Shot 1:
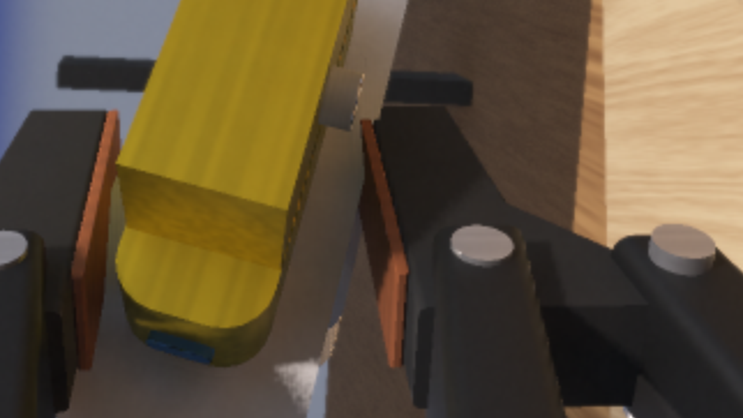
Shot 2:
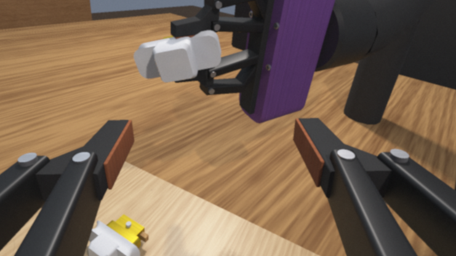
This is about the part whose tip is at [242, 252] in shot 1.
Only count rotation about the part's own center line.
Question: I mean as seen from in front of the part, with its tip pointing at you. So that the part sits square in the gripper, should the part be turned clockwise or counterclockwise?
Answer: clockwise
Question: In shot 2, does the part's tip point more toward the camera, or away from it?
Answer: toward
